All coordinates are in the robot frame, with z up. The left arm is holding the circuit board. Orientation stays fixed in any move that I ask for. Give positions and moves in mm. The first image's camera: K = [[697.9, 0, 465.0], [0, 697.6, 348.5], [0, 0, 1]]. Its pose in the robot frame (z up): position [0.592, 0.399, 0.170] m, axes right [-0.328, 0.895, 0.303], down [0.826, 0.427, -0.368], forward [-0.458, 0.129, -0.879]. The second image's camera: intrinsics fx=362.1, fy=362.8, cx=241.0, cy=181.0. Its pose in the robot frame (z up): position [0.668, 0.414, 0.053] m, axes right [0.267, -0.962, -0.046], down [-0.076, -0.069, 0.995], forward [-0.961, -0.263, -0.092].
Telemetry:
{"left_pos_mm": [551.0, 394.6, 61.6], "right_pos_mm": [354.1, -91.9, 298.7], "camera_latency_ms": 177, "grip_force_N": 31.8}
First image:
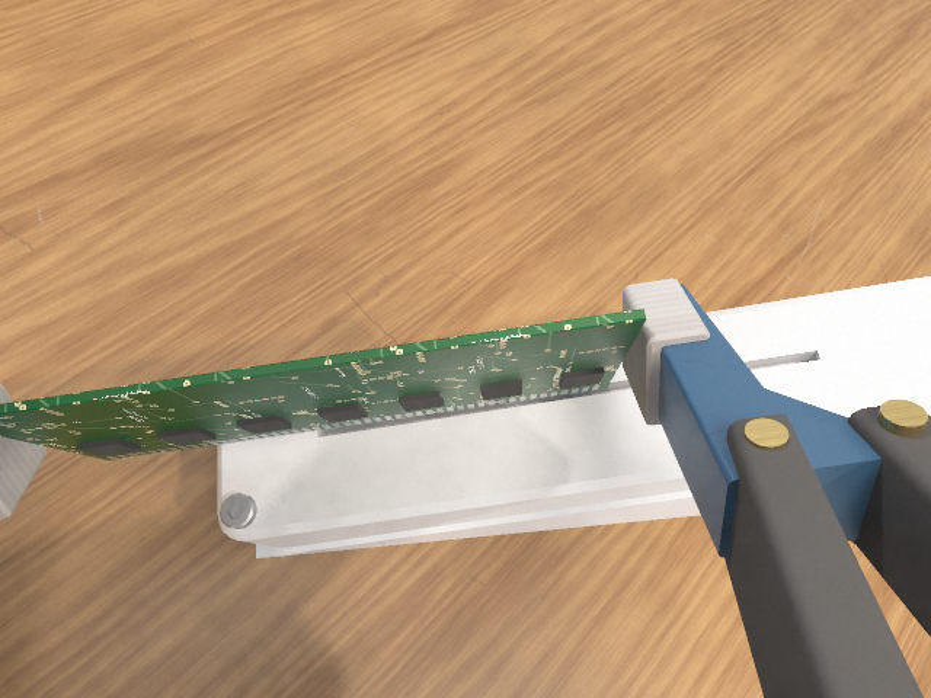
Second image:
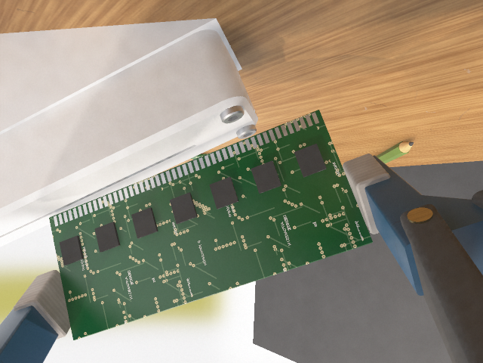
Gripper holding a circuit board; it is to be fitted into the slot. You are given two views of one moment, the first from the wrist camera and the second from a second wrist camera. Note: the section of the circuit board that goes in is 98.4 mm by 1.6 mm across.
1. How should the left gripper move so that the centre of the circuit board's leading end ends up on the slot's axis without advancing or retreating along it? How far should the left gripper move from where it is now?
[-16.8, 32.4, 17.1]
